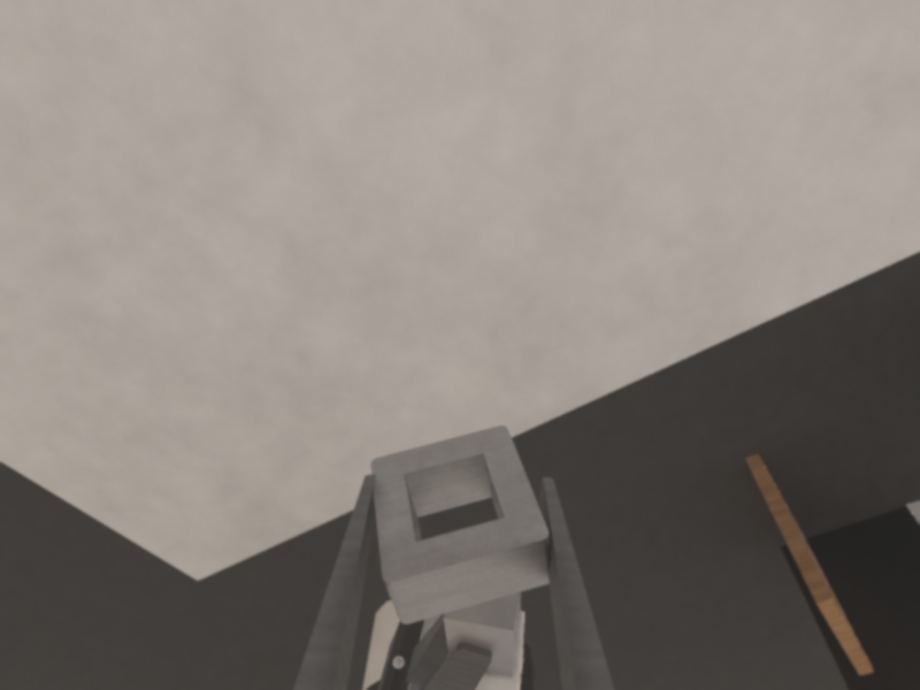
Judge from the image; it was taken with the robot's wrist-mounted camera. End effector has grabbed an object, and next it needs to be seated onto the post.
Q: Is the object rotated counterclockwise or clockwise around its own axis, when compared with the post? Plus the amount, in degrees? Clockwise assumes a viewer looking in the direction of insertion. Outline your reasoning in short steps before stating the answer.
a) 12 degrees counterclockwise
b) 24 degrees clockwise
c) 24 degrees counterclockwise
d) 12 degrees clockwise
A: Across its leading end, its midline runs from [391, 557] to [531, 519]
Matched to the post, that would run from [394, 532] to [534, 544]
So it's rolled about 24° counterclockwise
Answer: c

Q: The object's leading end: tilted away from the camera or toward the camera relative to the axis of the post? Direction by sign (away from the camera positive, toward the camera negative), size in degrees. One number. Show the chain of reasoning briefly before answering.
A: Leading end at [462, 538]
10 mm back along its center line: [456, 511]
If it were straight, that would be at [460, 514]
The difference has a component of 3.5 px away from the camera
At about 3.84 px/mm, that's 3.5 / 3.84 = 0.9 mm
Its tail end leans asin(0.9 / 10) = 5° that way, so its leading end points toward the camera
Answer: -5

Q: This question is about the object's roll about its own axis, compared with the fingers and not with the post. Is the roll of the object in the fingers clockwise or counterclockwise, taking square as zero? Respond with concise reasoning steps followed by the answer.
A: Across its leading end, its midline runs from [391, 557] to [531, 519]
Square in the fingers, that would run from [391, 544] to [534, 532]
So it's rolled about 12° counterclockwise
Answer: counterclockwise

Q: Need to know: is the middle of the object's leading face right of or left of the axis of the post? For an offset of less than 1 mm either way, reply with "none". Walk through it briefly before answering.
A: Leading end at [462, 538], post at [484, 590]
Gap along the axis ≈ 27.0 mm
Pushed straight on, it lands at [467, 592]
Its miss has a component of 17.1 px left
Scale that way ≈ 3.72 px/mm
Offset = 17.1 / 3.72 = 4.6 mm
Answer: left

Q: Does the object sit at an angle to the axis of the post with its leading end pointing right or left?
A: right

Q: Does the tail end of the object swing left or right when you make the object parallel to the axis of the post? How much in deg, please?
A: 6 degrees right

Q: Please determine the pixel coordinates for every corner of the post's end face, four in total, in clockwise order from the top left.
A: [457, 553], [522, 563], [513, 630], [443, 618]

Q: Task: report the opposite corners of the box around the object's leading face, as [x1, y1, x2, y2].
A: [384, 467, 555, 626]

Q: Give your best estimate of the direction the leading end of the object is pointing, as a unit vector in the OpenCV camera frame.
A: [0.15, 0.80, 0.58]

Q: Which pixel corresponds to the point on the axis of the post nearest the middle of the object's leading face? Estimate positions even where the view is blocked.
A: [481, 536]
